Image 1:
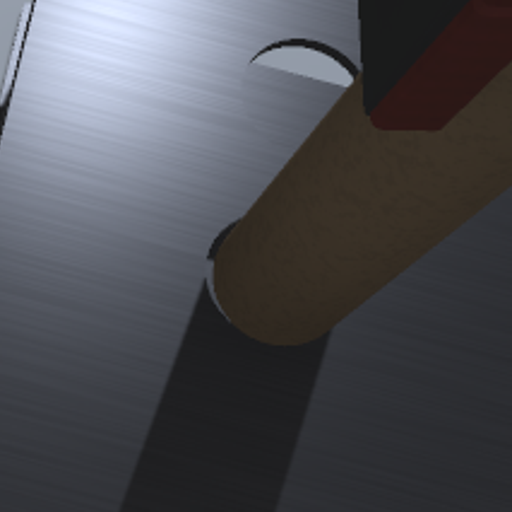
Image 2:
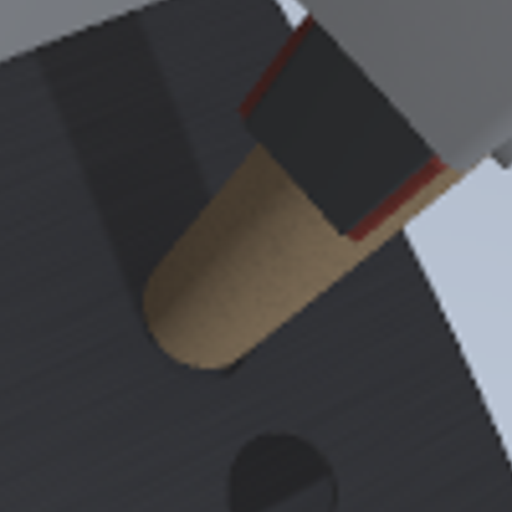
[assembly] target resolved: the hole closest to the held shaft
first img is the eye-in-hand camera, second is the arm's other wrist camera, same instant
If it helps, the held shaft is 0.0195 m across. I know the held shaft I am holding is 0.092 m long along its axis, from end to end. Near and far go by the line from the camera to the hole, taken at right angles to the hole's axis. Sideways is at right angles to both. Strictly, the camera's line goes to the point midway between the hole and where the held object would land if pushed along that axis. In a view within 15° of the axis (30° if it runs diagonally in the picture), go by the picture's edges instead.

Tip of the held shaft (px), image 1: [281, 279]
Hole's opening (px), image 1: [273, 276]
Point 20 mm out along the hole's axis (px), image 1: [331, 214]
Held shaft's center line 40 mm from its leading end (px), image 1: [401, 160]
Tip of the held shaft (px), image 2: [201, 308]
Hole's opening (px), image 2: [202, 321]
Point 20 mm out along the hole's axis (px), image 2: [247, 292]
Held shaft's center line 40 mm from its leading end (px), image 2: [297, 214]
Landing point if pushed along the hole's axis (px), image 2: [195, 312]
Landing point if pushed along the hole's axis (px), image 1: [273, 287]

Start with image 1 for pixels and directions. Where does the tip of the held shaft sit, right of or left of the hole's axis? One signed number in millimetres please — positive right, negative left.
+1.1

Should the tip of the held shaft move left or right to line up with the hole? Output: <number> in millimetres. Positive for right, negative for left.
-1.1

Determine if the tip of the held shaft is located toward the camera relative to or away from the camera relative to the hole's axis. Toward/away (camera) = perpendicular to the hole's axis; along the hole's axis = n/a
Toward

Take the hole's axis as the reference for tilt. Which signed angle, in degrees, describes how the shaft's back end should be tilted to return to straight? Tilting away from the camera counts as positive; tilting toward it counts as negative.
+5°
